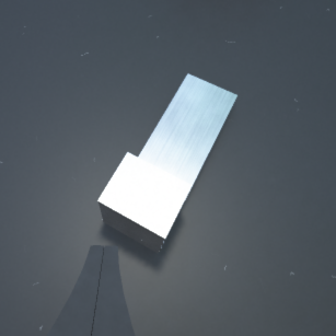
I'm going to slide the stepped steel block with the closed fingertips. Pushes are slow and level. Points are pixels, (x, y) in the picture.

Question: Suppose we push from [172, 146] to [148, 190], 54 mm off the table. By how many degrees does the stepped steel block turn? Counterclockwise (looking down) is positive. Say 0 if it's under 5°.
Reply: 0
